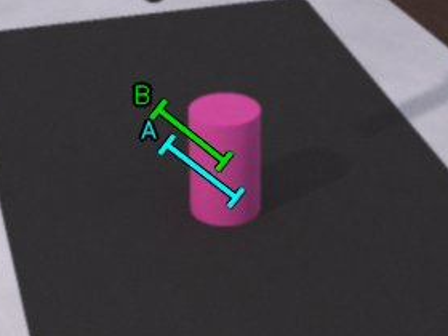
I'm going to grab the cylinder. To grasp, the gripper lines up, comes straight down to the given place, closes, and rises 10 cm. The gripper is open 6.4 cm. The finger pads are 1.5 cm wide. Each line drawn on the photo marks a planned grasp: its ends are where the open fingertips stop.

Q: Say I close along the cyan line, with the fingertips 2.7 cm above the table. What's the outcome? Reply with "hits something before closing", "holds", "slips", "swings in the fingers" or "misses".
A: slips
